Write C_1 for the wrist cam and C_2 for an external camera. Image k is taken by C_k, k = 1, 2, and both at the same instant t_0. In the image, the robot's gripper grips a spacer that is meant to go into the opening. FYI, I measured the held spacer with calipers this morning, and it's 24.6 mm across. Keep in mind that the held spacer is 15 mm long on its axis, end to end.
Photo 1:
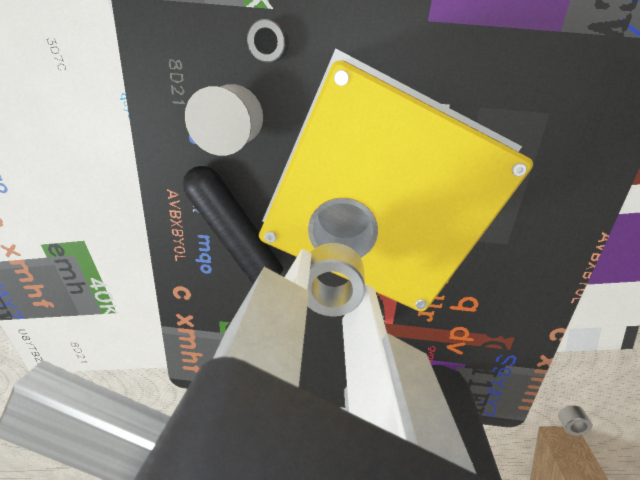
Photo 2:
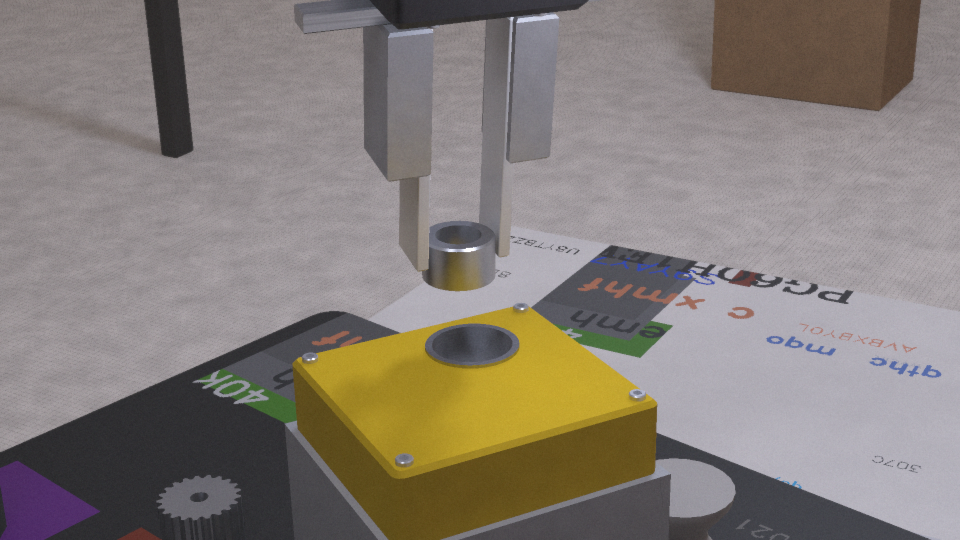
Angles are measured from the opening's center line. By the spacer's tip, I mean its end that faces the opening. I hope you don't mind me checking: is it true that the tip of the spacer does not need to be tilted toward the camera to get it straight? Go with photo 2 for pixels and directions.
No
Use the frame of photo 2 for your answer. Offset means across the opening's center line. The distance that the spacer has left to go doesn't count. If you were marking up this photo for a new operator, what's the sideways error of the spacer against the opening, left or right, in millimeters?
Left, 3.9 mm
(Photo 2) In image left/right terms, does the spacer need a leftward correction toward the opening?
No
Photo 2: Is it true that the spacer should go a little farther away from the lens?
No
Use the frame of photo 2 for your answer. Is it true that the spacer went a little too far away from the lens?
Yes
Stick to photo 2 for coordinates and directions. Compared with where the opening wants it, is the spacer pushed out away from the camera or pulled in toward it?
Pushed out
